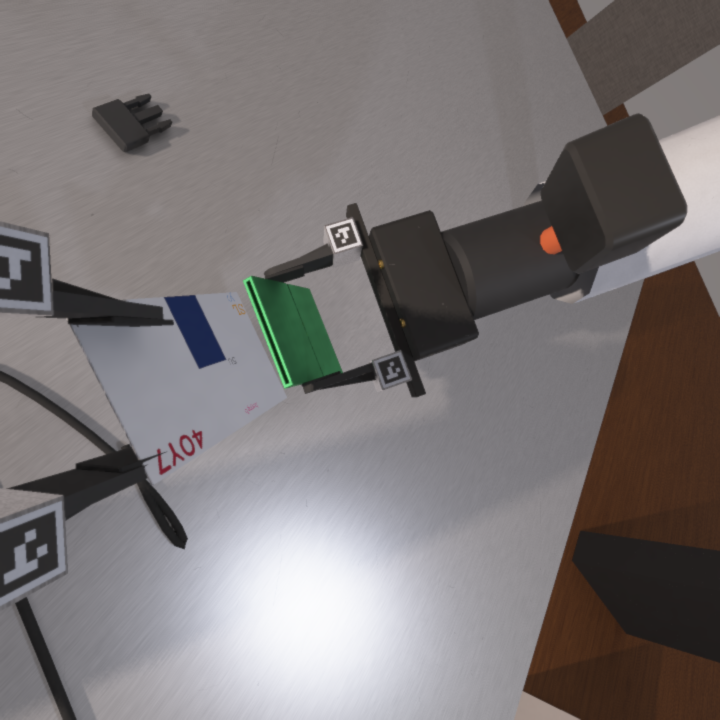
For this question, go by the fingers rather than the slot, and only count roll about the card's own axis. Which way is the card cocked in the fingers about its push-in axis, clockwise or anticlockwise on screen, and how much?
anticlockwise, 22°
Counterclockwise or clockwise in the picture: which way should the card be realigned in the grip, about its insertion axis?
clockwise
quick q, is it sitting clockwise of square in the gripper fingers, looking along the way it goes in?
no
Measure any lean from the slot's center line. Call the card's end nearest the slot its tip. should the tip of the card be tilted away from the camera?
no
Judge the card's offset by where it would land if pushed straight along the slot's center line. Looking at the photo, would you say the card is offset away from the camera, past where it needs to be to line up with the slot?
No
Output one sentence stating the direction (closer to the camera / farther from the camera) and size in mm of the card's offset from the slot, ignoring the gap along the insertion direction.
The card is 5 mm closer to the camera.
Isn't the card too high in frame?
No
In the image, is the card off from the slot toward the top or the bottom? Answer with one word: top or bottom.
bottom
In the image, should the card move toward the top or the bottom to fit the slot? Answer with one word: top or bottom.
top
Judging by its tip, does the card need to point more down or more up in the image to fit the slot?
down
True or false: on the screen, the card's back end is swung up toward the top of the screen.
False
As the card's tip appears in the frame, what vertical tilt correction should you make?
Tip tilted down
